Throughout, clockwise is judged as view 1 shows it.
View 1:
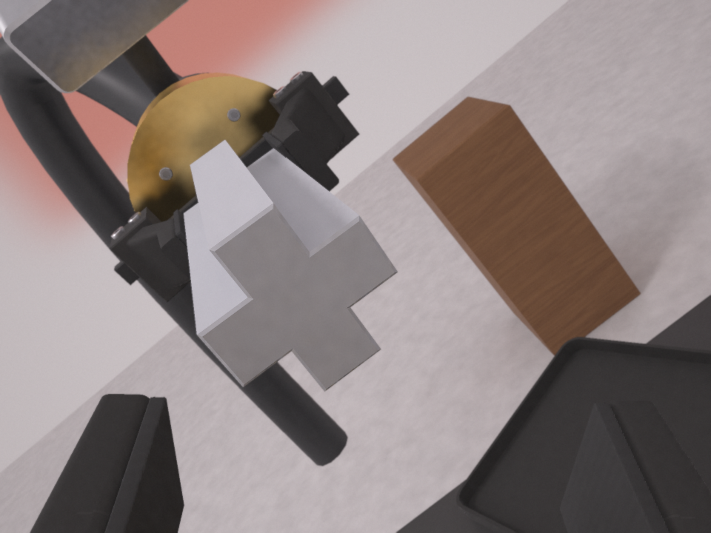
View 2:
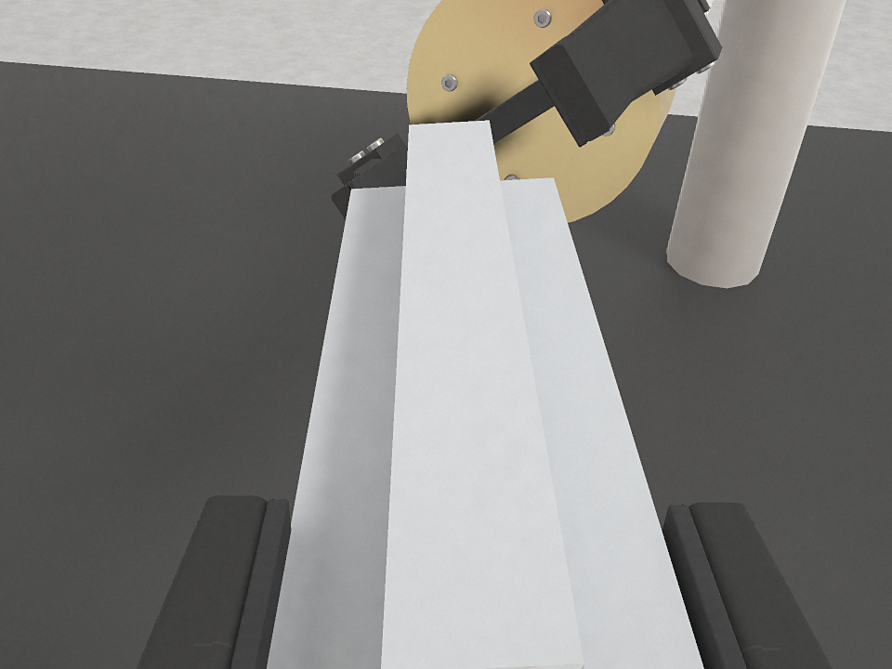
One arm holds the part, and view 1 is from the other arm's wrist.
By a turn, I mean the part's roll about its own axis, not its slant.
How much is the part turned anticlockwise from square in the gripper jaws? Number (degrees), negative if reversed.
-5
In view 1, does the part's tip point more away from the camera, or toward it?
Toward
